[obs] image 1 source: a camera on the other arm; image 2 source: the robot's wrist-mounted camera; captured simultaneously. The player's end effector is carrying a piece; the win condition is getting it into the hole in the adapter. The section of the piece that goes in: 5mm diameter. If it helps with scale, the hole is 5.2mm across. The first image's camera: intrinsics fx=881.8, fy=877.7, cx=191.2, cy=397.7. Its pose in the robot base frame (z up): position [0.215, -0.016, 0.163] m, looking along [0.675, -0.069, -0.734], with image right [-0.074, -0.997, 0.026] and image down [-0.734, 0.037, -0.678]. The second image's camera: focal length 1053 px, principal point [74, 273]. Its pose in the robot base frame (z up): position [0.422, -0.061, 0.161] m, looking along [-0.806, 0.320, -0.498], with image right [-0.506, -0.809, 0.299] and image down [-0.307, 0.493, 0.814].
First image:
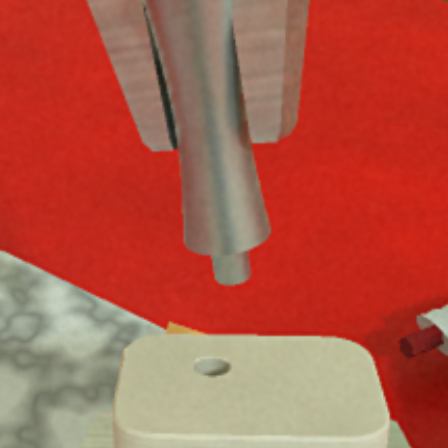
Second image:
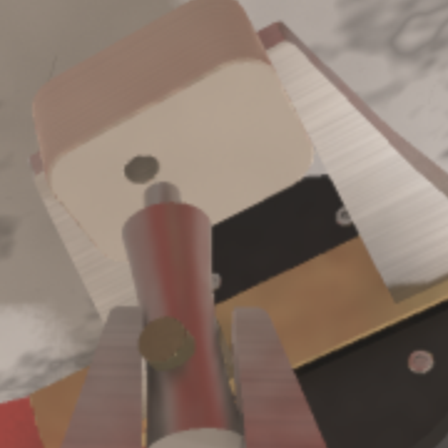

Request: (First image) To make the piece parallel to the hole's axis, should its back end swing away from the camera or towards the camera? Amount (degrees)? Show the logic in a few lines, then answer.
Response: If it were straight, the piece would be seen about 65° from end-on
It's seen about 61° from end-on
Its back end leans 65 - 61 = 4° towards the camera, so its leading end points away from the camera
=> away, 4°
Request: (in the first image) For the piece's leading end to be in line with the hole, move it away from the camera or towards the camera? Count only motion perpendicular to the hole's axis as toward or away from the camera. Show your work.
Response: The first image: leading end at [233, 276], hole at [212, 366]
The second image: leading end at [161, 193], hole at [141, 169]
Let g be the gap along the axis, d the offset away from the first image's camera, and s the offset to the right in the first image
s ≈ 2.5 mm
In the first image it looks 12.2 mm out along the axis: 0.86 g + 0.51 d - 0.01 s = 12.2
In the second image it looks 3.8 mm out along the axis: 0.67 g - 0.73 d - 0.16 s = 3.8
Solving: g = 11.4 mm, d = 4.7 mm
=> towards
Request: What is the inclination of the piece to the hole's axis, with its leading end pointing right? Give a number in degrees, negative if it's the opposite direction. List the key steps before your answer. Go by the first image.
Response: Leading end at [233, 276]
30 mm back along its center line: [200, 49]
If it were straight, that would be at [241, 42]
The difference has a component of 39.9 px left
At about 8.59 px/mm, that's 39.9 / 8.59 = 4.6 mm
Its back end leans asin(4.6 / 30) = 9° that way, so its leading end points right
=> +9
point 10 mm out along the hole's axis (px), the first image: [213, 300]
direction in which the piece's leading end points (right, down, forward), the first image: [0.15, 0.79, 0.59]
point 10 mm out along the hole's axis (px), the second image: [156, 216]
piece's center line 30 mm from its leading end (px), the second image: [188, 392]
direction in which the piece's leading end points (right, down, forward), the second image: [-0.06, -0.81, 0.59]
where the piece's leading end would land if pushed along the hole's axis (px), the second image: [143, 139]
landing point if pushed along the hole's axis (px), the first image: [230, 349]
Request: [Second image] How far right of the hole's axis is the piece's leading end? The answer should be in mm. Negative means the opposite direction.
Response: +1.5
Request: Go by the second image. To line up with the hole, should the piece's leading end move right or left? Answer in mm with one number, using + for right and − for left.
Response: -1.5
